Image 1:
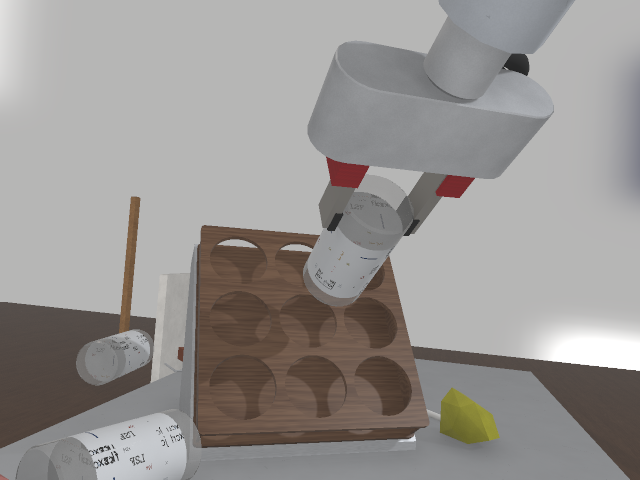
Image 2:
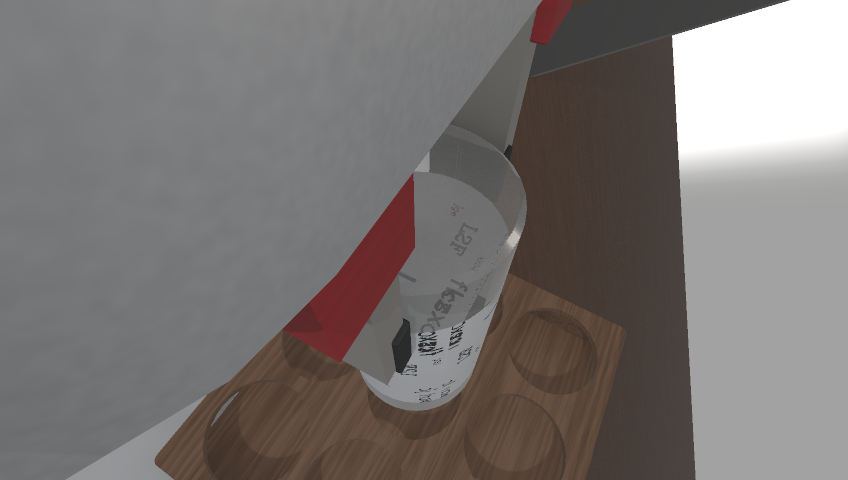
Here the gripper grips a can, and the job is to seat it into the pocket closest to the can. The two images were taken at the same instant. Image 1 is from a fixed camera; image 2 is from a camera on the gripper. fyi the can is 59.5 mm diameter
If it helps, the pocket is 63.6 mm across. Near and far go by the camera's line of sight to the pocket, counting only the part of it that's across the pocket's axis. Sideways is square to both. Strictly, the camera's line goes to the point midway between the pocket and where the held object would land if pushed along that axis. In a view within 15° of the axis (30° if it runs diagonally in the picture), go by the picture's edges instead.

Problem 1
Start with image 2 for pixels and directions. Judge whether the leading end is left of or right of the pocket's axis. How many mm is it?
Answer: 0.0 mm
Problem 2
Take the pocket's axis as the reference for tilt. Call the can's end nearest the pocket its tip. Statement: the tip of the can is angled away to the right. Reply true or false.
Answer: true
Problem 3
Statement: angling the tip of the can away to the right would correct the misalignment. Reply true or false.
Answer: false
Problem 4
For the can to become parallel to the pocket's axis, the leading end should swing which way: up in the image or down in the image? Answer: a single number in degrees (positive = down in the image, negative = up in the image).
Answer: -1
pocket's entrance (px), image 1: (308, 320)
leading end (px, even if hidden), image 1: (332, 279)
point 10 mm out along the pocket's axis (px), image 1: (311, 315)
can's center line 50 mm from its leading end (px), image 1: (350, 250)
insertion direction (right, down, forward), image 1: [-0.30, 0.60, 0.74]
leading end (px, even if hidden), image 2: (416, 348)
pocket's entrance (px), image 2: (414, 387)
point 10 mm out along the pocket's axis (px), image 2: (414, 383)
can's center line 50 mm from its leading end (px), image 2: (415, 305)
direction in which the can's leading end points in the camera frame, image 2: [-0.01, 0.57, 0.82]
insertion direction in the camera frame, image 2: [-0.03, 0.56, 0.83]
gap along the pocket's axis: 80.0 mm
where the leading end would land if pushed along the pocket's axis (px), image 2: (414, 388)
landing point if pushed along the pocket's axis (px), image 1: (309, 319)
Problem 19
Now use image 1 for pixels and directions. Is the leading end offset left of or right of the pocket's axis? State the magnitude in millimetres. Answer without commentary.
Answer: right, 0.4 mm
